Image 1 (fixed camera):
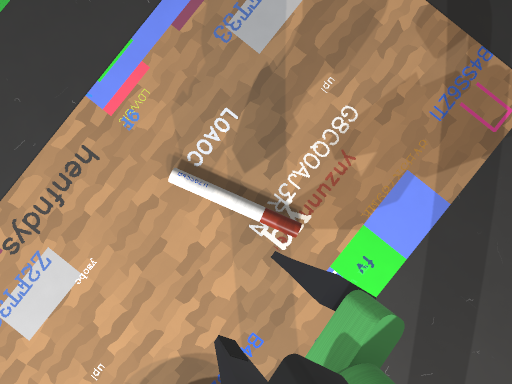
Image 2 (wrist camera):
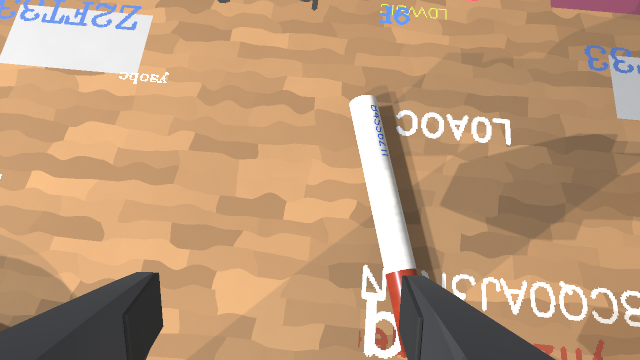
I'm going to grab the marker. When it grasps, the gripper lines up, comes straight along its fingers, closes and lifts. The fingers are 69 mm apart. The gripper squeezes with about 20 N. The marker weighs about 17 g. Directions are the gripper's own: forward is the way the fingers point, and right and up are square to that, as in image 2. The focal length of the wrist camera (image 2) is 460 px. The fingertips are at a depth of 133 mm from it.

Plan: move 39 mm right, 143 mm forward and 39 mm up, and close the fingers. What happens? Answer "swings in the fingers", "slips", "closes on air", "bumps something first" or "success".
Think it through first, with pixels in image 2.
Open fingertips: [307, 112] and [428, 114]
Their height above the table: 12 mm
Way in: clear.
The fingers overlap it by 11 mm from their tips.
Width at the pads: 16 mm
Once gripped, the pads press on it about 15° from head-on.
Weight: about 17 g
Center of mass: [388, 216]
The pads can hold that.
Answer: success
